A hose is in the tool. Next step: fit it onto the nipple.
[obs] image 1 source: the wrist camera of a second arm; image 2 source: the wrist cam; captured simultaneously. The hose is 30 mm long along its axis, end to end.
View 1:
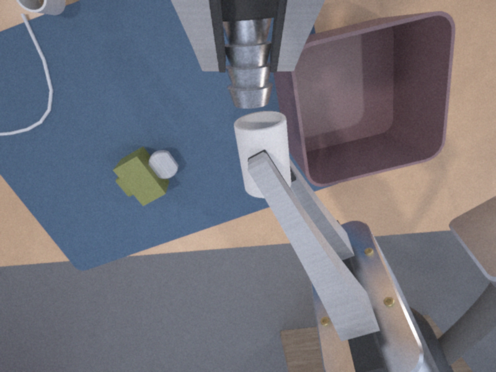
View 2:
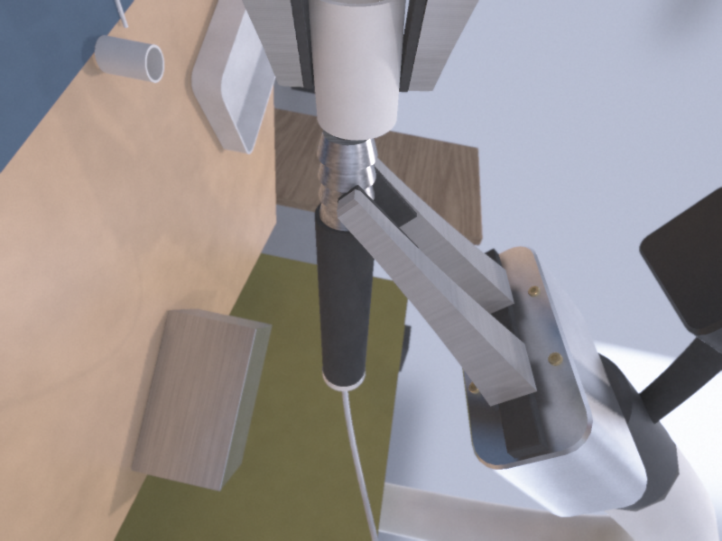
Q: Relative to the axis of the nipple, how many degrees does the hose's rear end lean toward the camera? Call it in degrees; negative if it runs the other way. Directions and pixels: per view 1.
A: -1
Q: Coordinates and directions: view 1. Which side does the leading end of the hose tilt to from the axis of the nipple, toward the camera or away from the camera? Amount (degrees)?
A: Toward, 1°
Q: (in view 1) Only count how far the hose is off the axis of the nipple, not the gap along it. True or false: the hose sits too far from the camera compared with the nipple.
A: False
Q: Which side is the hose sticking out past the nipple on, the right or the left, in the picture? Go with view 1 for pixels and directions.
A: right
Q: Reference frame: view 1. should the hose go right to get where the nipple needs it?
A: no
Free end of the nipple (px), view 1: [250, 103]
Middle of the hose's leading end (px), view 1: [259, 120]
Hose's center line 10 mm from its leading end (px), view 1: [262, 143]
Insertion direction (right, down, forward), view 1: [-0.06, -0.86, -0.51]
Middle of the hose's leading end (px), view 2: [357, 117]
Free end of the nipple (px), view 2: [347, 132]
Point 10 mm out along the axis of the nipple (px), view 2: [348, 96]
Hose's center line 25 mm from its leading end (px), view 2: [357, 13]
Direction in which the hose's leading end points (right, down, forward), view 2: [-0.01, 0.62, 0.78]
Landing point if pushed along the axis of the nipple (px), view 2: [356, 138]
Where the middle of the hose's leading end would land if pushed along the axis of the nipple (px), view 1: [258, 104]
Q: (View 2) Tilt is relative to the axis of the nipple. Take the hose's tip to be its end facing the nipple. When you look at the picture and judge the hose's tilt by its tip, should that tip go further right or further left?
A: The tip should go further left.
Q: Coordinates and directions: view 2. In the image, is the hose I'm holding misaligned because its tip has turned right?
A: Yes
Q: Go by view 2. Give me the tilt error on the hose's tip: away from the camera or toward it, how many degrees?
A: Away from the camera, 4°
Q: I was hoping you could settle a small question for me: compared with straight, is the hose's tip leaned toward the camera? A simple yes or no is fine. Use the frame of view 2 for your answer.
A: No
